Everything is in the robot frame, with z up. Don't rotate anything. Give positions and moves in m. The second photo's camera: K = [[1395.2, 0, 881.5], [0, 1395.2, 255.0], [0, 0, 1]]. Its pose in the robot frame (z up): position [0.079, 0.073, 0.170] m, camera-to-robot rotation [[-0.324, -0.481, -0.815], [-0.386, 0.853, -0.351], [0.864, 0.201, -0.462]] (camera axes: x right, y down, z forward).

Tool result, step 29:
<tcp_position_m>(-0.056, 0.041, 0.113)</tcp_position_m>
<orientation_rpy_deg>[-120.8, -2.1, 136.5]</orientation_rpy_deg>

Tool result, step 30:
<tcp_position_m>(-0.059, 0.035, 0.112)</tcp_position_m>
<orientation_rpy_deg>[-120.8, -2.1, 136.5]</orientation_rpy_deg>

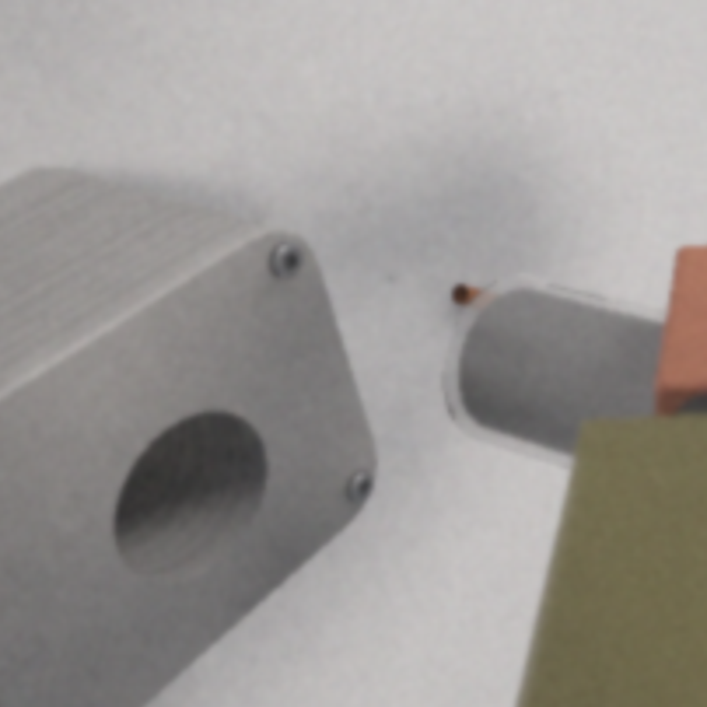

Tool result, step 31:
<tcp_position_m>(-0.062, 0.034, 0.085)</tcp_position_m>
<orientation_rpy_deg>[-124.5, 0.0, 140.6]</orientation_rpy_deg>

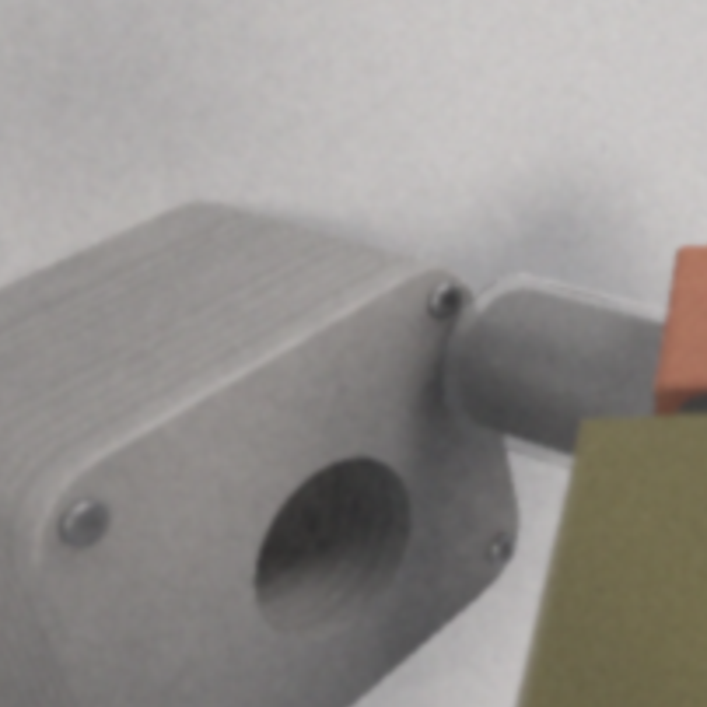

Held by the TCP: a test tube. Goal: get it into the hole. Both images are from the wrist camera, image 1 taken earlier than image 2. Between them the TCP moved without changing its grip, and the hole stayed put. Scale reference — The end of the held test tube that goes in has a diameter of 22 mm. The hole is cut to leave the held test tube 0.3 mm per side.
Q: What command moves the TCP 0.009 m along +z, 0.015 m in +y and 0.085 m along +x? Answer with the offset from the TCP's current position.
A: (0.085, 0.015, 0.009)

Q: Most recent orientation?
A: [-124.5, 0.0, 140.6]

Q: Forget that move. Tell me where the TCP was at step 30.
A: (-0.059, 0.035, 0.112)

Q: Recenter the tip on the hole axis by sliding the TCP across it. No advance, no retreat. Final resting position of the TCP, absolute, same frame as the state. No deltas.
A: (-0.057, 0.063, 0.085)
